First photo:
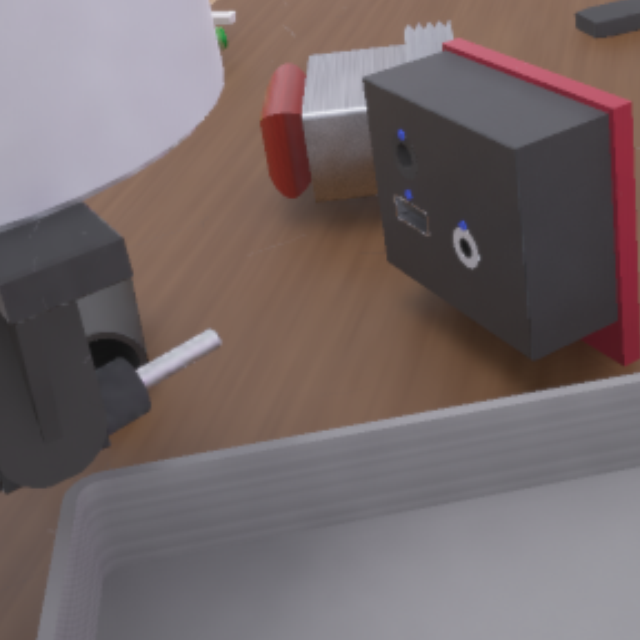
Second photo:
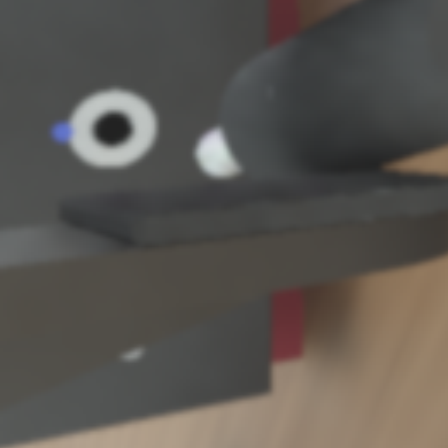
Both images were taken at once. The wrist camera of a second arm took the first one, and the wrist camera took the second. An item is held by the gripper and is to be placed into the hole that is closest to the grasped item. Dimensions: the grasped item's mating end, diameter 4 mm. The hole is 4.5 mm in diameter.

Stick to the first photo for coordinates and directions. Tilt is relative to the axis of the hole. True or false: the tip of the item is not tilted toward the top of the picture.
False
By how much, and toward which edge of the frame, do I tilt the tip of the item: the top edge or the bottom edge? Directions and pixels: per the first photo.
7° toward the bottom edge
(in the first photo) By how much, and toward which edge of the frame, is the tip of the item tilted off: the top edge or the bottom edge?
7° toward the top edge
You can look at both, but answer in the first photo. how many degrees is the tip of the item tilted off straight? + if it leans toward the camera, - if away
-8°
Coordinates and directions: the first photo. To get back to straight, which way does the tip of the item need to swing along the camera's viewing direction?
Toward the camera
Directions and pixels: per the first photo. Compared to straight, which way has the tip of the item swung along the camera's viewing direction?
Away from the camera
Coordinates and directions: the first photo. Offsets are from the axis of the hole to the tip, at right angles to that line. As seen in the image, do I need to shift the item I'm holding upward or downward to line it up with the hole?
downward
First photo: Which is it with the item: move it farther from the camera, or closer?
Move it farther from the camera, 1.5 mm.
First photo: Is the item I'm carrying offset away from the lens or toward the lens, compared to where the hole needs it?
It's offset toward the lens.
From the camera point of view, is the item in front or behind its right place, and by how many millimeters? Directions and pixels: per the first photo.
In front, 1.5 mm
